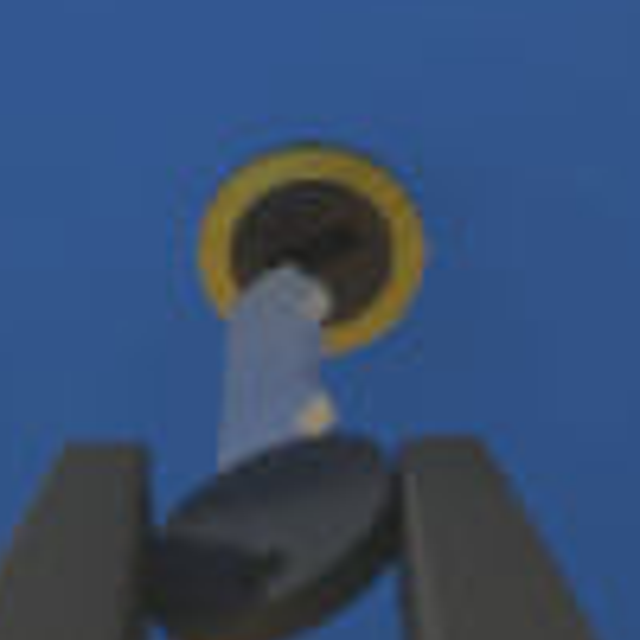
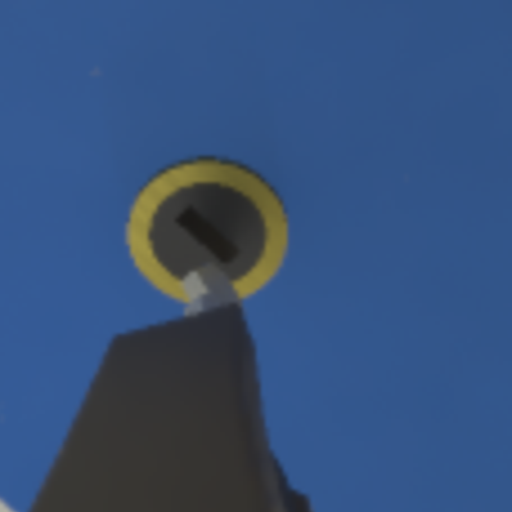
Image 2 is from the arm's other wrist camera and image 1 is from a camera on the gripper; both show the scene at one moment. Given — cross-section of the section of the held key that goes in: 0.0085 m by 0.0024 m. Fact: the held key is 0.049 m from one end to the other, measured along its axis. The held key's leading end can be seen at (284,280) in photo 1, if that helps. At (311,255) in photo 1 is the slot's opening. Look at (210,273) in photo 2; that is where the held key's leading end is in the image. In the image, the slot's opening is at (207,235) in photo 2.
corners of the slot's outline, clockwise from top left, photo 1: (259,264), (349,219), (364,246), (274,289)
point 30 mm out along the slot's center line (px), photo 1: (314,419)
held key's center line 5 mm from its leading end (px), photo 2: (211,293)
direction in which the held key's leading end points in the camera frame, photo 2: [-0.04, -0.48, 0.88]
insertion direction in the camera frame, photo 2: [0.00, -0.48, 0.88]
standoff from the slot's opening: 5.7 mm
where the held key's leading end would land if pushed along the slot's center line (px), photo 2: (211,252)
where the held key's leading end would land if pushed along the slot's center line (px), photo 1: (284,252)

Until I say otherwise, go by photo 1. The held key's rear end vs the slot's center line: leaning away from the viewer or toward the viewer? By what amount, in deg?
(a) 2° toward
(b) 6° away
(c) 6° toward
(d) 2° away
d

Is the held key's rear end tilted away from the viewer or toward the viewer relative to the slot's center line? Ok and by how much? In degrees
away, 2°

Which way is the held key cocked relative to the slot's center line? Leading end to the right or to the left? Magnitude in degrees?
right, 1°

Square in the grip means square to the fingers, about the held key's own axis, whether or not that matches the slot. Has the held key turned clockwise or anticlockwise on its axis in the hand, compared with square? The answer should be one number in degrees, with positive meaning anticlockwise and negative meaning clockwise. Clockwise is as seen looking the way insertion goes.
26

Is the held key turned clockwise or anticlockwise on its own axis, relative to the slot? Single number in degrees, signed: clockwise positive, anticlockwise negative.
2

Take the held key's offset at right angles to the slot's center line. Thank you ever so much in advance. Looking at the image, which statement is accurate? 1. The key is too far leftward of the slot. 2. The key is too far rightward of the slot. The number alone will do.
1

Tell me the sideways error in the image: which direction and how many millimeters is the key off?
Left, 2.4 mm
